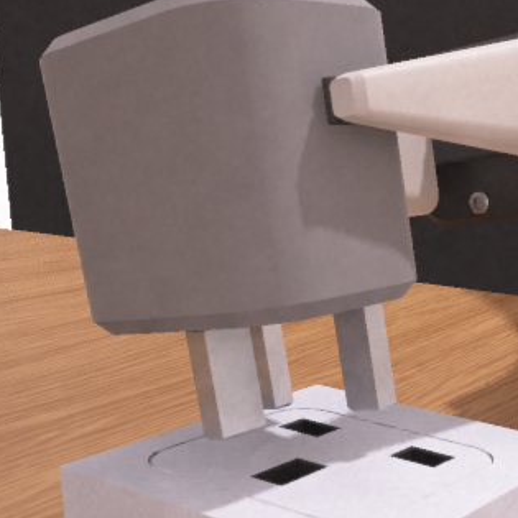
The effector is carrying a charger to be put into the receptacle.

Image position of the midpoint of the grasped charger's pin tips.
(275, 422)

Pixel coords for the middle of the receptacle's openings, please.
(324, 457)

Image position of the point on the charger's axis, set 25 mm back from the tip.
(246, 252)

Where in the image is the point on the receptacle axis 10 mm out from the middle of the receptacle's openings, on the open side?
(323, 392)

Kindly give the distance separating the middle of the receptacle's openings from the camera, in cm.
15.6 cm

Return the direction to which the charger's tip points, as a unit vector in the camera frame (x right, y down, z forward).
[0.13, 0.97, 0.21]

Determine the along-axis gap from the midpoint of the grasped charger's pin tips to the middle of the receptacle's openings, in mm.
4.4

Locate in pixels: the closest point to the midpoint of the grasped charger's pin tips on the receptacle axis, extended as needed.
(324, 428)

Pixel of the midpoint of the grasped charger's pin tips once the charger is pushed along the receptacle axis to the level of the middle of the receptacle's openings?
(275, 450)

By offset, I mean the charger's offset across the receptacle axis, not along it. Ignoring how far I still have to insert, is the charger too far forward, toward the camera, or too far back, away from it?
It's too far back.

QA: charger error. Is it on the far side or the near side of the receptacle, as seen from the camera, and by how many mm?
Far side, 3.4 mm

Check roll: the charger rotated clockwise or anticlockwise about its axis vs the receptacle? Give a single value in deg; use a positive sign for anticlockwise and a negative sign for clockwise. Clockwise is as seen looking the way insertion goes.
-4

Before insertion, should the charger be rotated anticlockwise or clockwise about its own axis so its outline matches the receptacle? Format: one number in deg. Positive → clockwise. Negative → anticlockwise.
-4

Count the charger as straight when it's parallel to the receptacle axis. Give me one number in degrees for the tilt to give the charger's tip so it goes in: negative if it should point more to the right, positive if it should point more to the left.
+8°

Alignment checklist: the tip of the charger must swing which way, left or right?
left

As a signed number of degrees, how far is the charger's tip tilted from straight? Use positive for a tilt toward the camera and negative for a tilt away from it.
+8°
